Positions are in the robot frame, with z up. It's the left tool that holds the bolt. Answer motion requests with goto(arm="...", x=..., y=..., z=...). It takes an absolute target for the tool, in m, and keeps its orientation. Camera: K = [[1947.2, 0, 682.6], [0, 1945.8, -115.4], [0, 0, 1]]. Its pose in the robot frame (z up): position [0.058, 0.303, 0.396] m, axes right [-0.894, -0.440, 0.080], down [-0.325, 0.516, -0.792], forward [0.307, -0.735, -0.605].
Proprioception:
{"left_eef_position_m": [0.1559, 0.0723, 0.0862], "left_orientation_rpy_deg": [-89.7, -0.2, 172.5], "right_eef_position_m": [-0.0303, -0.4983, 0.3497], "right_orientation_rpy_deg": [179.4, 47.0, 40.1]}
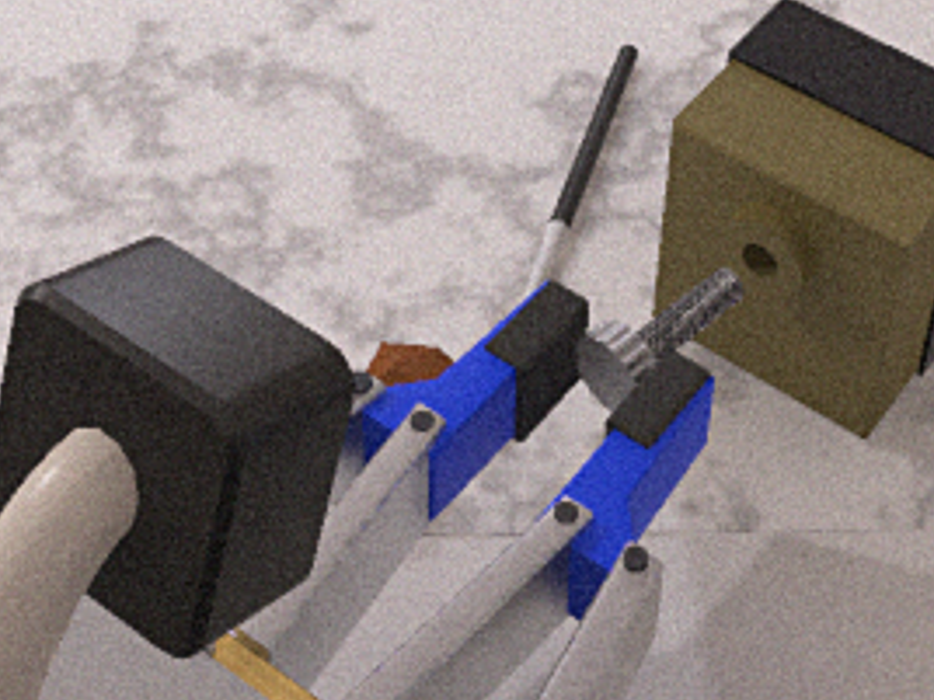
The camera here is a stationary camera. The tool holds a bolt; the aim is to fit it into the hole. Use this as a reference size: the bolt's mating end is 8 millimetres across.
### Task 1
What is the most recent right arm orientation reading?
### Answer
[179.4, 47.0, 40.1]

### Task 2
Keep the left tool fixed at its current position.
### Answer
goto(arm="left", x=0.1559, y=0.0723, z=0.0862)
